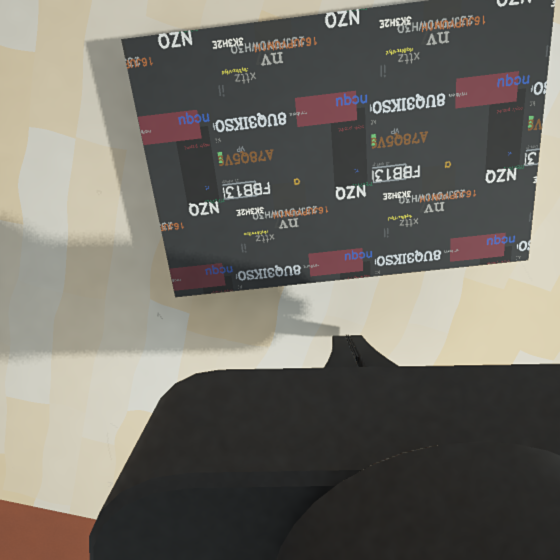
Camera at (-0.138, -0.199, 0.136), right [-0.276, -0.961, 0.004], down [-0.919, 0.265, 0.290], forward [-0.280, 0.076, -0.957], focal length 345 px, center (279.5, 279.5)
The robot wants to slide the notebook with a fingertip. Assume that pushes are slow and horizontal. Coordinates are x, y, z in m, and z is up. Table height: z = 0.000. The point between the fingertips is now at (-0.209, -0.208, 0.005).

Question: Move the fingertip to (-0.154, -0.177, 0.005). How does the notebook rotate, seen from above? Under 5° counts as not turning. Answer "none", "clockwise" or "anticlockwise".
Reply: clockwise

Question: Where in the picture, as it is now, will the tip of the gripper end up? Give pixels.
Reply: (233, 235)
